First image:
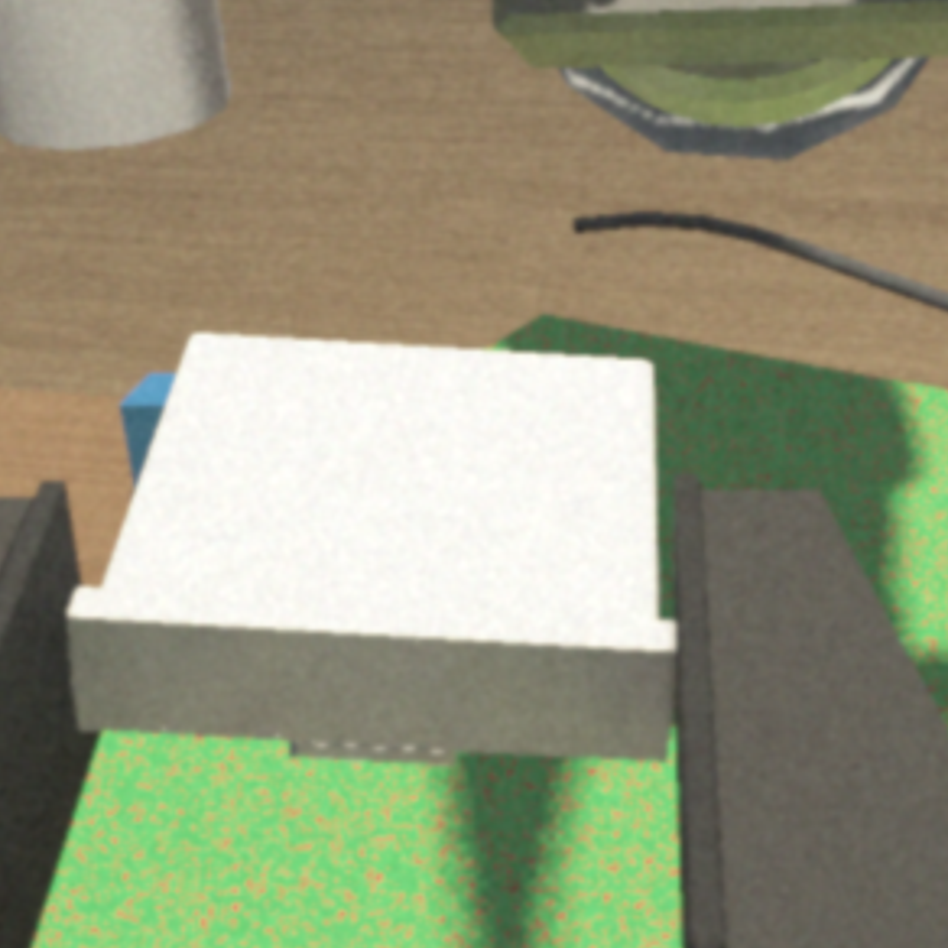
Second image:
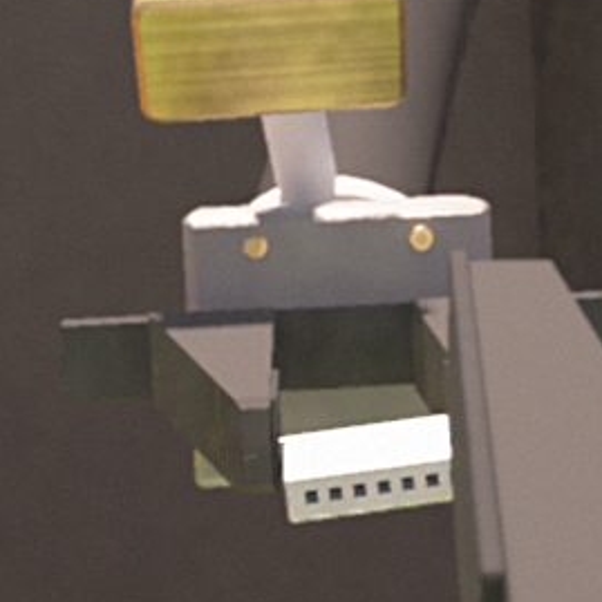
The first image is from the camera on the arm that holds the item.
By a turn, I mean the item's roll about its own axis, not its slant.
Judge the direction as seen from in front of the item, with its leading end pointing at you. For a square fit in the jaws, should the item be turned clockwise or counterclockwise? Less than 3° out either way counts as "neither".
clockwise
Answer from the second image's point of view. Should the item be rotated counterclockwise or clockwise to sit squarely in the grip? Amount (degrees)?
5° clockwise
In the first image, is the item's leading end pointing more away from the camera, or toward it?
away
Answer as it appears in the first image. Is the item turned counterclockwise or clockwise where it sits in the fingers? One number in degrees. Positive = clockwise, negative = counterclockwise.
5
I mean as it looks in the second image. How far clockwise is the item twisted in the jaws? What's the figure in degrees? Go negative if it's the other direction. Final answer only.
-5
